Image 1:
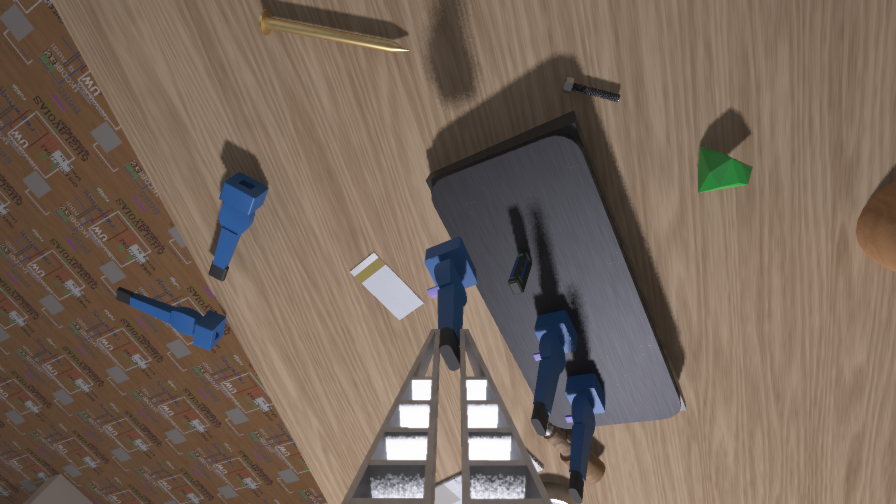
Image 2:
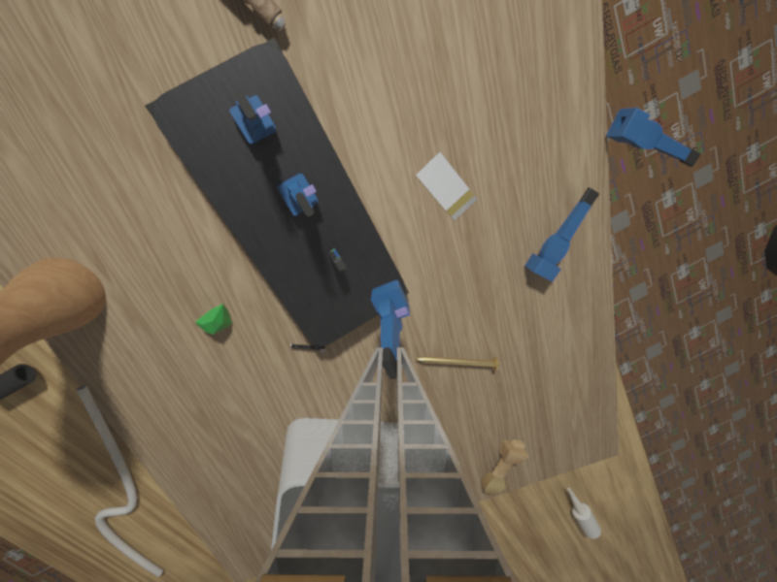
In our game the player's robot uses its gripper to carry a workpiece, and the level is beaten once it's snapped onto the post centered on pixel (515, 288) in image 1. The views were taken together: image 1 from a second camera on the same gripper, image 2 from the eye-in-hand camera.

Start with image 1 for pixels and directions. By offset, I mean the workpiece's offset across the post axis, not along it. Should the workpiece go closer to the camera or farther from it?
Farther

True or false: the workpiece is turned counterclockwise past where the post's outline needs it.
False

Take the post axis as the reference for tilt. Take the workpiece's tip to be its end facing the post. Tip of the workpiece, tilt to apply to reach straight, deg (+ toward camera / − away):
11°

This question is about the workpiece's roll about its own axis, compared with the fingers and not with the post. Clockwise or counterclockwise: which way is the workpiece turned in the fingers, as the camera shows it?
counterclockwise

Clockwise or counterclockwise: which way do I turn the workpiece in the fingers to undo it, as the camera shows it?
clockwise

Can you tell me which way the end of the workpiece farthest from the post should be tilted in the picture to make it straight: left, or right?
Left

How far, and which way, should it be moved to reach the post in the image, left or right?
31 mm right

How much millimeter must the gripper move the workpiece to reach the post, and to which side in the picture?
31 mm to the right
